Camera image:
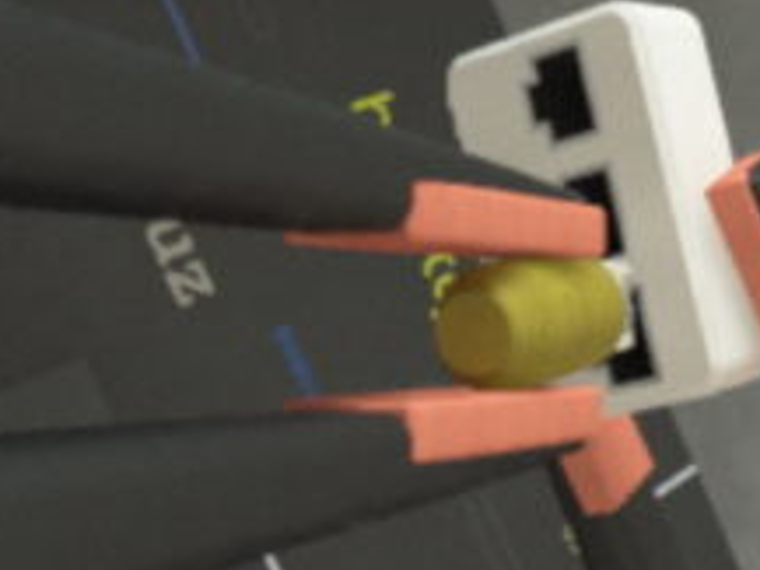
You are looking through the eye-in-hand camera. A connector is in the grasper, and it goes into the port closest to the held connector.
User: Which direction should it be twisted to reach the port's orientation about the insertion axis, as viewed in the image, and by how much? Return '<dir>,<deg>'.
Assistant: counterclockwise,11.9
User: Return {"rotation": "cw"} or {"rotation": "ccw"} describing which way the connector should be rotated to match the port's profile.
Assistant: {"rotation": "ccw"}
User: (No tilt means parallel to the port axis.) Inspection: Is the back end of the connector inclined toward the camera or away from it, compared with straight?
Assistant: The back end is inclined 11.7° toward the camera.
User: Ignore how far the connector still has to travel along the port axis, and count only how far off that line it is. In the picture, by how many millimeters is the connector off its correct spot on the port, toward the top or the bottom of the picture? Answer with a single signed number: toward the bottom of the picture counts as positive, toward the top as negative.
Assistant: -5 mm
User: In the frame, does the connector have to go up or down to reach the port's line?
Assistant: It has to go down in the frame.
